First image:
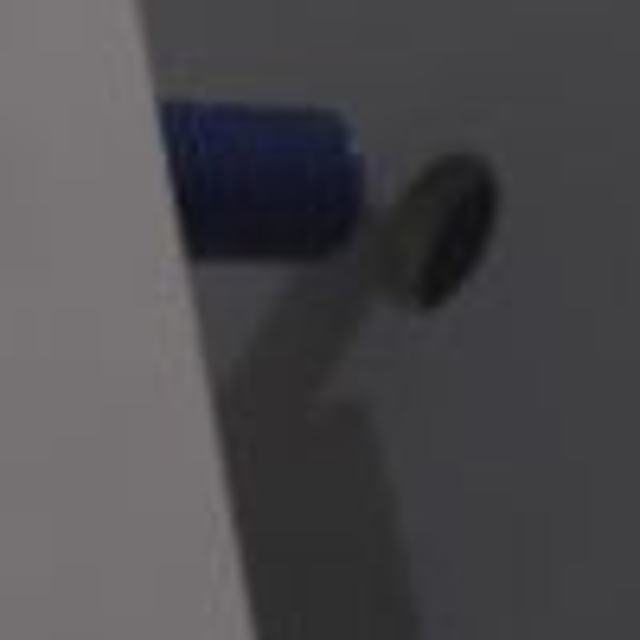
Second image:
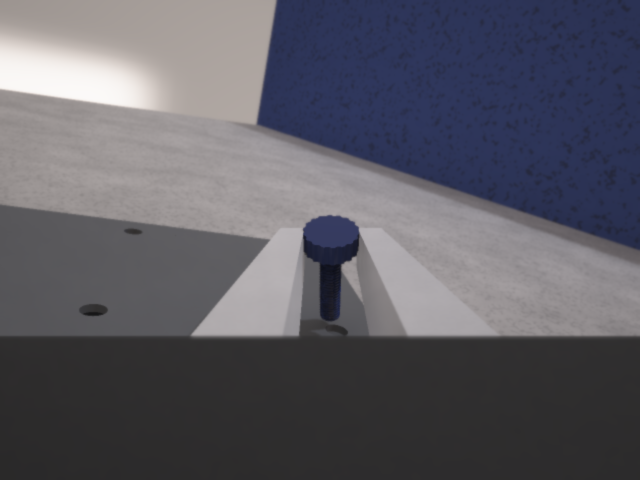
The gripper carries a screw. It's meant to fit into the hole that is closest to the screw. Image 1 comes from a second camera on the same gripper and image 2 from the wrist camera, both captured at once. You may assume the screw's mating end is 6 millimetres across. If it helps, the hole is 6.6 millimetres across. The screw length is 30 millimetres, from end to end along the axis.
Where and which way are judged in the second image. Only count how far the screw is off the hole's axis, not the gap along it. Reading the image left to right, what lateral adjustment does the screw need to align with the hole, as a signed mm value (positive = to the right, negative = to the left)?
+3 mm
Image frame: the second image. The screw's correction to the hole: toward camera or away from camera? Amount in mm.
Toward camera, 2 mm.
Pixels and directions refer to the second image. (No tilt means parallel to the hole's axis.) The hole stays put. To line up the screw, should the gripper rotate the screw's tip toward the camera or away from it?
Rotate the tip 21° toward the camera.
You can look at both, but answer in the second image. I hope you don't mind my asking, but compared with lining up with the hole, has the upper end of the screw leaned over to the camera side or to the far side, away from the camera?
Camera side
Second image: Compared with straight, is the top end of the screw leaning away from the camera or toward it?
Toward
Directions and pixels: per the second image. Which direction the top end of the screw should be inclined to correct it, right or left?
It should be inclined to the right.
